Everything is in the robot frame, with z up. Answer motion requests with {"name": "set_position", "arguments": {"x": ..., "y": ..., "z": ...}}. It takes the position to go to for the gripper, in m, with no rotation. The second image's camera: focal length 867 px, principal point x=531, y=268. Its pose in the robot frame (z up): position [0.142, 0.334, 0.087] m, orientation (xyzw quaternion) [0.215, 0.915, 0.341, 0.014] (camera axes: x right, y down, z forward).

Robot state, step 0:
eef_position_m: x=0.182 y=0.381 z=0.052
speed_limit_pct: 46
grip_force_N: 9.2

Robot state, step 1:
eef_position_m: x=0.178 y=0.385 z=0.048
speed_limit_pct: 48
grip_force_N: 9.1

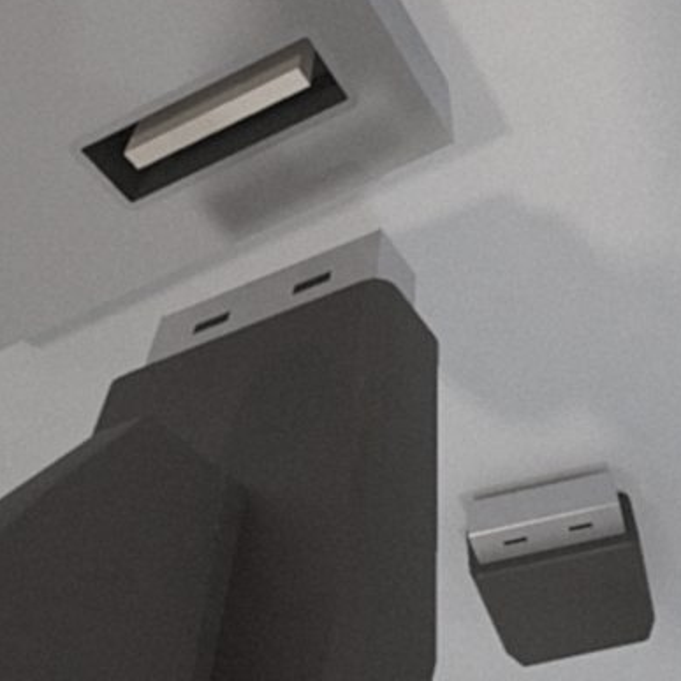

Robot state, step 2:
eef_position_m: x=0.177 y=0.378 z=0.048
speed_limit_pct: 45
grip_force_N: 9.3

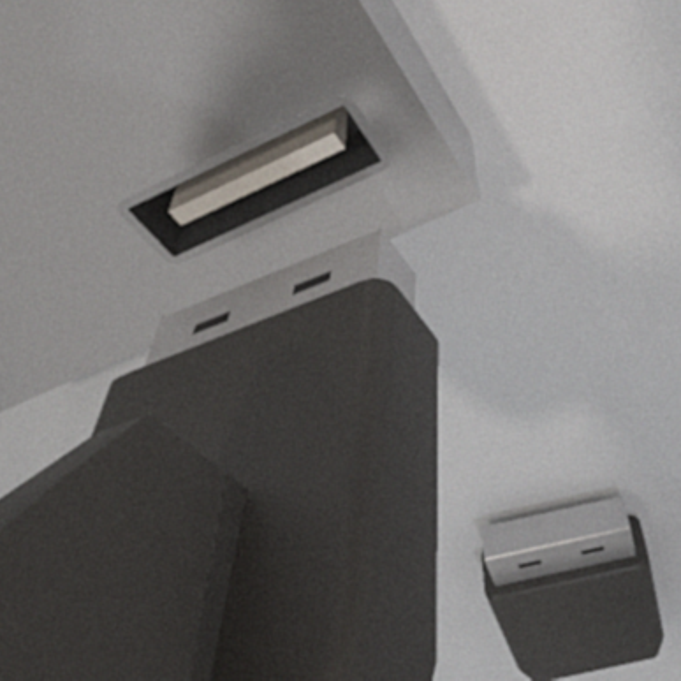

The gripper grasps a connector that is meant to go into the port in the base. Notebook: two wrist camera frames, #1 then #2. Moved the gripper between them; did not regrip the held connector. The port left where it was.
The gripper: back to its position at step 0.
{"name": "set_position", "arguments": {"x": 0.182, "y": 0.381, "z": 0.052}}
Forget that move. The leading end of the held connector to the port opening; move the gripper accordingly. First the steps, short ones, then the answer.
Now at x=0.177 y=0.378 z=0.048
Move by x=0.000 y=-0.007 z=-0.010
x: 0.177 + 0.000 = 0.177
y: 0.378 - 0.007 = 0.371
z: 0.048 - 0.010 = 0.038
=> {"name": "set_position", "arguments": {"x": 0.177, "y": 0.371, "z": 0.038}}
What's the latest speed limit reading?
45%
